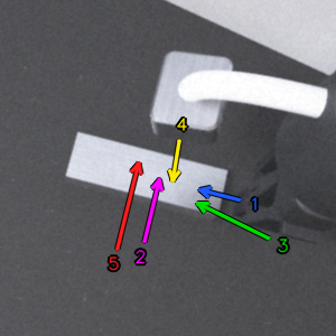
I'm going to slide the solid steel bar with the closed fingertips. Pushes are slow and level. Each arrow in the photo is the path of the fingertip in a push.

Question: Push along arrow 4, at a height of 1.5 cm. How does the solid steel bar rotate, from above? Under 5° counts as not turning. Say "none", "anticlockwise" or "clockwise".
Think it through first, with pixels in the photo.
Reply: The push goes from (179, 140) to (172, 180).
In the photo, it goes mostly down.
The center of mass is at (144, 176).
The push's line passes right of the center of mass.
Pushing down, right of the center of mass, turns it clockwise.
Answer: clockwise
